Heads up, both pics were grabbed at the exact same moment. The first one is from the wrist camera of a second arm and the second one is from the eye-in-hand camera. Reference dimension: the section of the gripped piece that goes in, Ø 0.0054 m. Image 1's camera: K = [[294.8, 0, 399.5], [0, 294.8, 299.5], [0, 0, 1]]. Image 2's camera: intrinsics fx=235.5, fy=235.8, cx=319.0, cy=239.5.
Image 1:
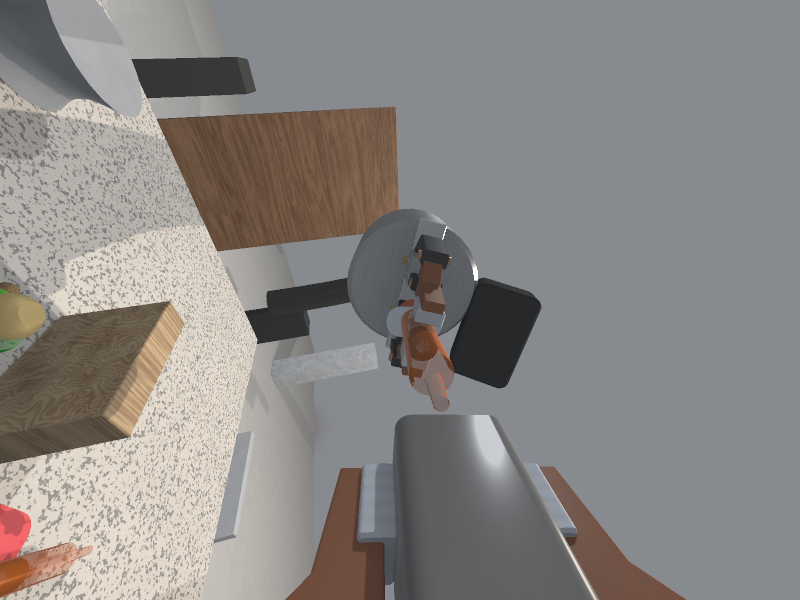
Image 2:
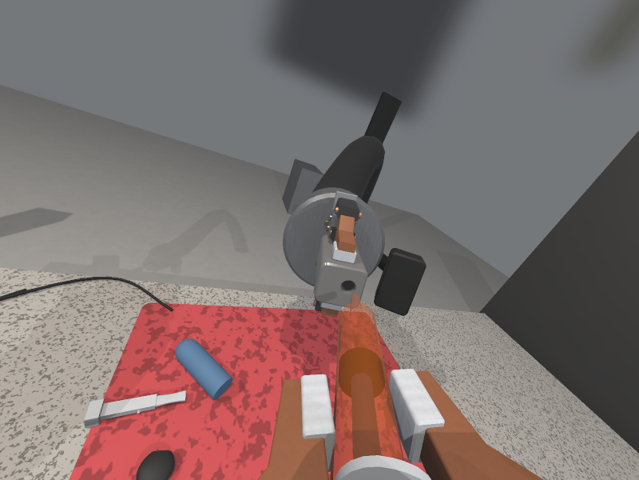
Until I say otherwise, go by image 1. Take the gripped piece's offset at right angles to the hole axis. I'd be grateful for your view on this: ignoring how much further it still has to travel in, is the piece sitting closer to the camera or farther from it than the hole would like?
closer
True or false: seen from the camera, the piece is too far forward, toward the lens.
True
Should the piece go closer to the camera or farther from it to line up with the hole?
Farther
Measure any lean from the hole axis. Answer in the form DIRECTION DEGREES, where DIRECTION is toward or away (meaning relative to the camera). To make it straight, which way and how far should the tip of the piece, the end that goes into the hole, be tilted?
away 5.9
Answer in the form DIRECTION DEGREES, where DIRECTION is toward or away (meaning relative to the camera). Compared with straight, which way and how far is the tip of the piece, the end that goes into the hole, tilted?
toward 5.9
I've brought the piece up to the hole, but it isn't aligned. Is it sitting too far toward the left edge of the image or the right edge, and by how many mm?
The right edge, 1.2 mm
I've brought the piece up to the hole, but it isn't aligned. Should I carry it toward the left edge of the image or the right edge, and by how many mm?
The left edge, 1.2 mm
